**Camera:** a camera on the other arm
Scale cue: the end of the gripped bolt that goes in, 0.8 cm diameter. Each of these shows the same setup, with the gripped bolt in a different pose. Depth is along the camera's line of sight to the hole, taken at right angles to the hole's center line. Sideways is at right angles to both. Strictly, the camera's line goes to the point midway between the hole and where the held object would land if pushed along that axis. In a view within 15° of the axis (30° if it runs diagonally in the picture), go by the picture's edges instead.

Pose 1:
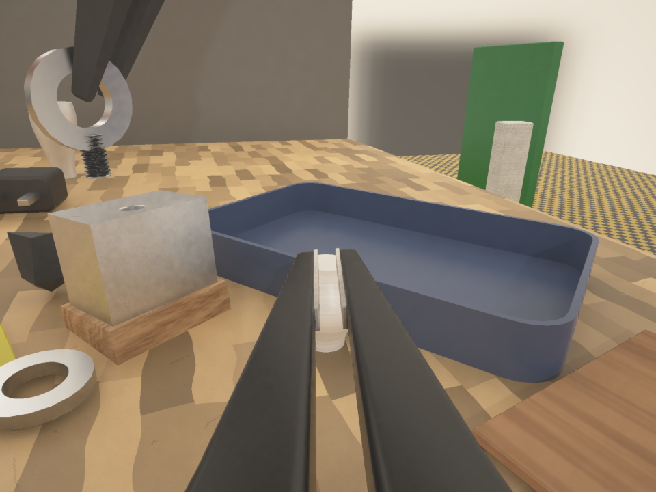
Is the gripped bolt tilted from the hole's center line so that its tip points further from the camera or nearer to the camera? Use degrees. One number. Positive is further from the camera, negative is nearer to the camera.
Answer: 3
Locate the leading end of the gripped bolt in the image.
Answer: [98, 176]
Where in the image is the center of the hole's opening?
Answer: [132, 207]

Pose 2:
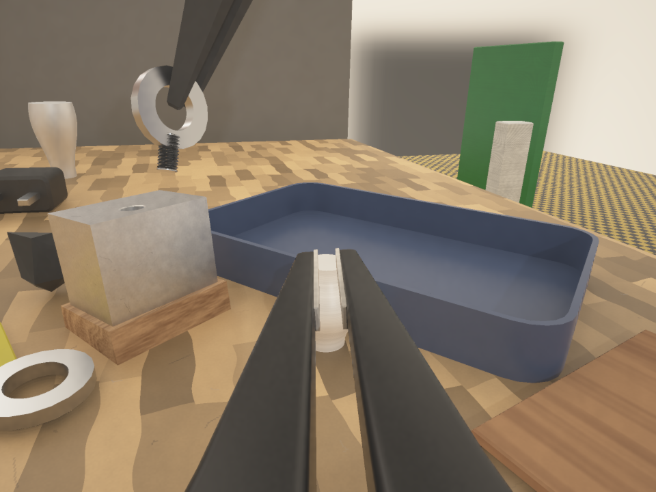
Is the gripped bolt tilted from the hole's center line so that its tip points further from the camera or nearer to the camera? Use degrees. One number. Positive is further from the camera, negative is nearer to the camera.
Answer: -14
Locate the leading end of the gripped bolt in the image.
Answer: [167, 171]
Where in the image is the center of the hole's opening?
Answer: [132, 207]

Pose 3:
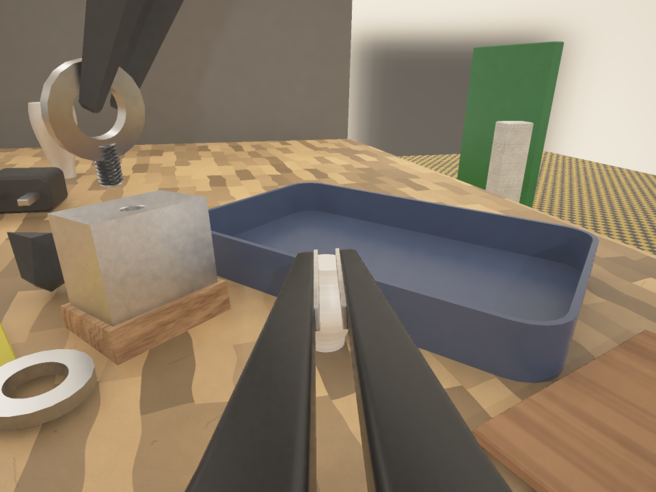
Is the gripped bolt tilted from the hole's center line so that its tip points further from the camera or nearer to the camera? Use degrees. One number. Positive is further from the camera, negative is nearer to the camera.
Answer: 12
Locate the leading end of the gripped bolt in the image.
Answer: [111, 183]
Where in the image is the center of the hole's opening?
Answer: [132, 207]

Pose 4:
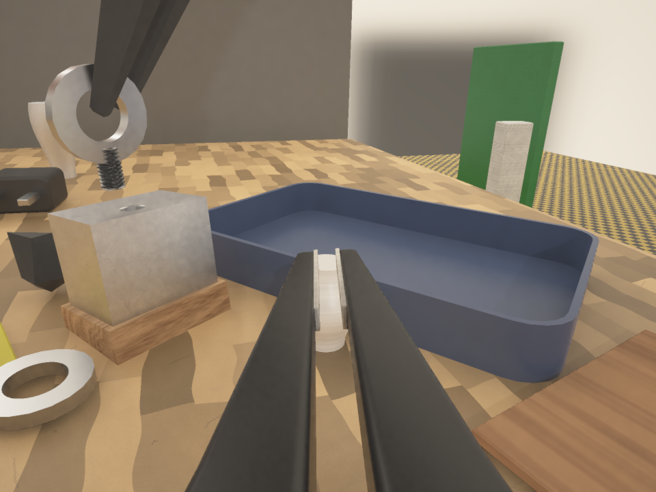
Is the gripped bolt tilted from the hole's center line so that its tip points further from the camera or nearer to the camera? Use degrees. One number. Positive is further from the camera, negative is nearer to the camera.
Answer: 5
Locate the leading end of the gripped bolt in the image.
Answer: [113, 187]
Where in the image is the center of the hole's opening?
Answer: [132, 207]

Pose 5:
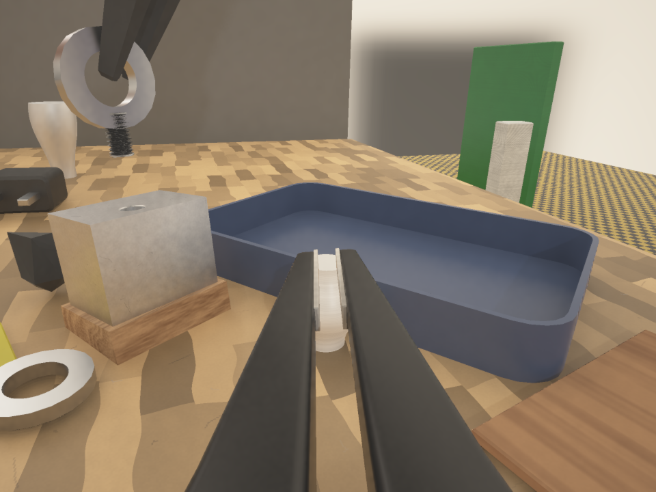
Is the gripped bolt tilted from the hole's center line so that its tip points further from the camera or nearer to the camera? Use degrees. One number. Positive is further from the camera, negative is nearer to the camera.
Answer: 0
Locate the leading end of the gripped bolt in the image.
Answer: [122, 155]
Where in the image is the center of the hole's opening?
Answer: [132, 207]

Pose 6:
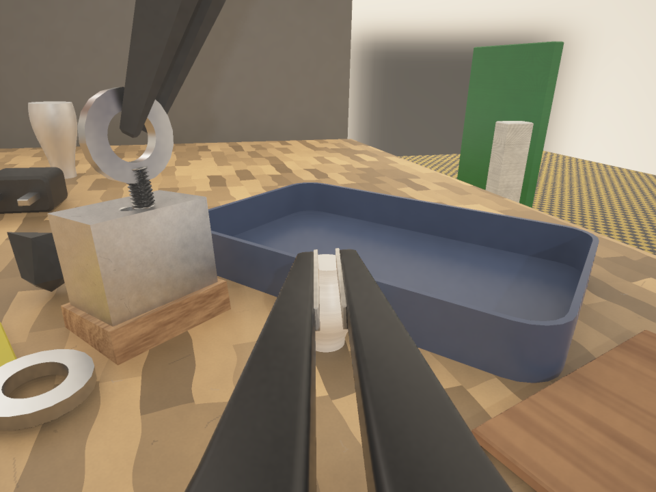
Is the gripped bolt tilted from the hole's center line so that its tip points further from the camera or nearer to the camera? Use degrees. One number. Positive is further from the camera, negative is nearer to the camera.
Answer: 2
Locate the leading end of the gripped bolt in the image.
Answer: [144, 206]
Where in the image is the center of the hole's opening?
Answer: [132, 207]

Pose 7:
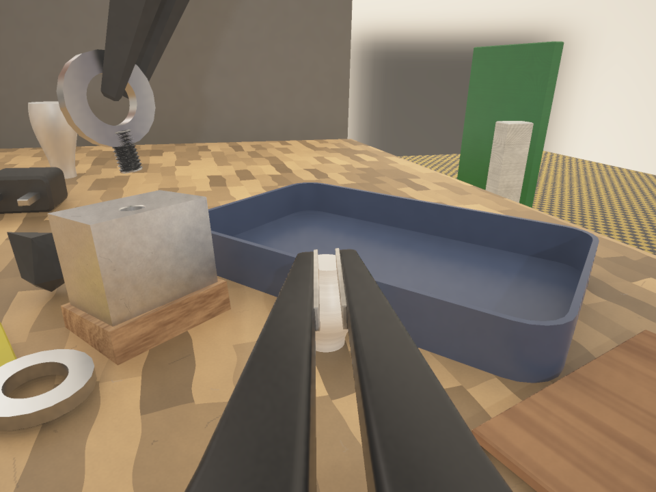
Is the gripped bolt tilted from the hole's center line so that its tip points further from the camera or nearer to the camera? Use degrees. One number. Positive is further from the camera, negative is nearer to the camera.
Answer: 1
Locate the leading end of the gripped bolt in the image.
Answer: [131, 170]
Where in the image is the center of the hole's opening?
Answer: [132, 207]
